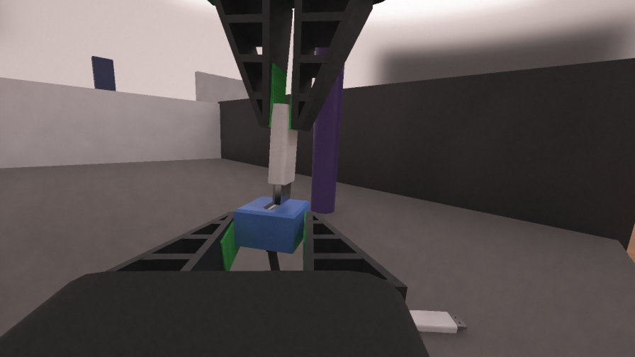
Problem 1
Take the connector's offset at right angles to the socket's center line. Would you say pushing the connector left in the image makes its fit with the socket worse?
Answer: No
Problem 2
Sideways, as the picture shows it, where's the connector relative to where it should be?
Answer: Too far right
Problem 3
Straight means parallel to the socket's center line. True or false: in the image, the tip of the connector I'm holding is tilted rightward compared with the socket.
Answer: False
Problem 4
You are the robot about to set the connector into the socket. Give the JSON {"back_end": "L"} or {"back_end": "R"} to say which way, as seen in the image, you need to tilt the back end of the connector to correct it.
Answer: {"back_end": "L"}
